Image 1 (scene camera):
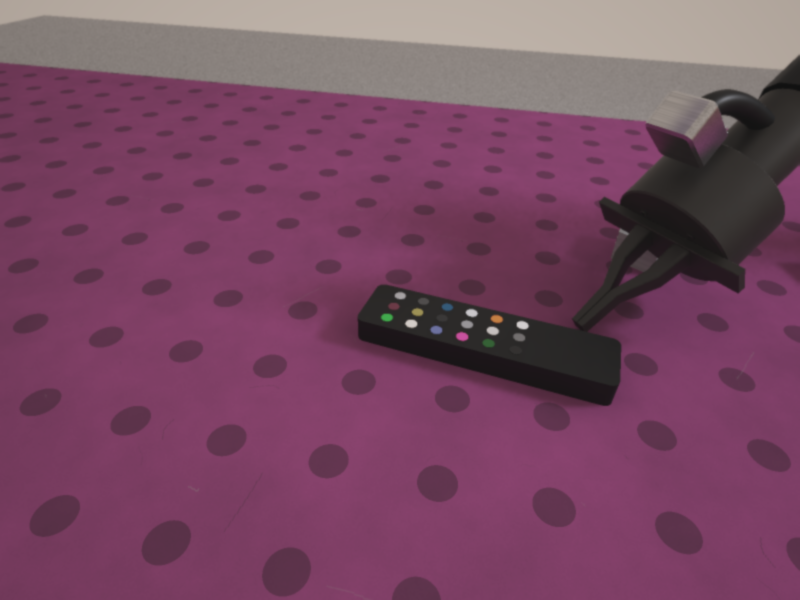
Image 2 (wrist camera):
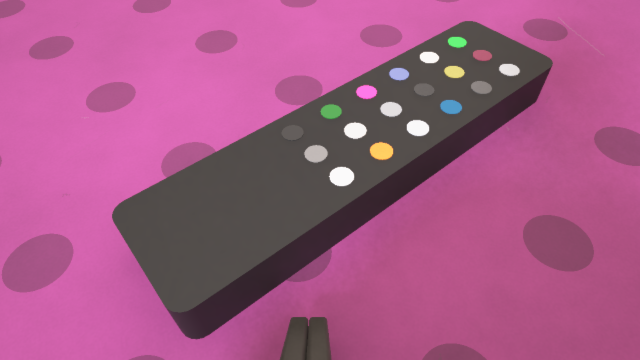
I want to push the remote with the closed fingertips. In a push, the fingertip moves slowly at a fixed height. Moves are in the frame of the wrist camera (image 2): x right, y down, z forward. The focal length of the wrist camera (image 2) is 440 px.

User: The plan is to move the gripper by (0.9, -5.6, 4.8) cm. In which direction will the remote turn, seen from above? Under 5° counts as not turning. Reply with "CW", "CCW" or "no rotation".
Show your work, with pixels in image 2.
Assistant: The push goes from (309, 338) to (338, 131).
In image 2, it goes mostly up.
The center of mass is at (363, 143). Projected to the push's height, it's at (362, 150).
The push's line passes left of the center of mass.
Pushing up, left of the center of mass, turns it clockwise.
Answer: CW
